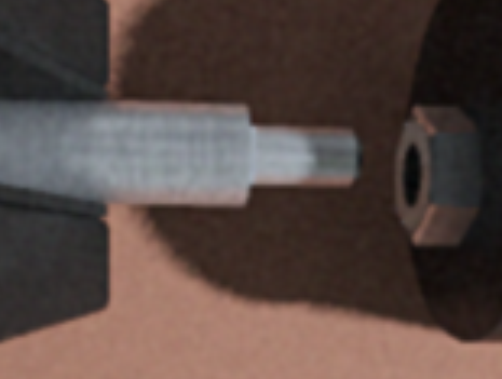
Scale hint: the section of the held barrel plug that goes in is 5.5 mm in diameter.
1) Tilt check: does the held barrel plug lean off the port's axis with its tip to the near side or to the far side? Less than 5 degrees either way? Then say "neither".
neither
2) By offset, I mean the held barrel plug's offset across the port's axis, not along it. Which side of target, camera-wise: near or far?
Far.
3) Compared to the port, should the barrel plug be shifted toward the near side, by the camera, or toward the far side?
Toward the near side, 1.7 mm.
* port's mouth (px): (412, 175)
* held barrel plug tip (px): (357, 157)
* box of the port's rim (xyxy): [402, 142, 422, 207]
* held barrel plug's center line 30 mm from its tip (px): (35, 150)
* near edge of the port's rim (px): (422, 175)
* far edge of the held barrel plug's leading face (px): (352, 157)
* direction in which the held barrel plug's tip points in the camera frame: [0.98, 0.00, 0.17]
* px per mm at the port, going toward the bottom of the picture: 10.6
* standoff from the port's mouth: 5.0 mm
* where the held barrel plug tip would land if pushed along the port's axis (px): (407, 158)
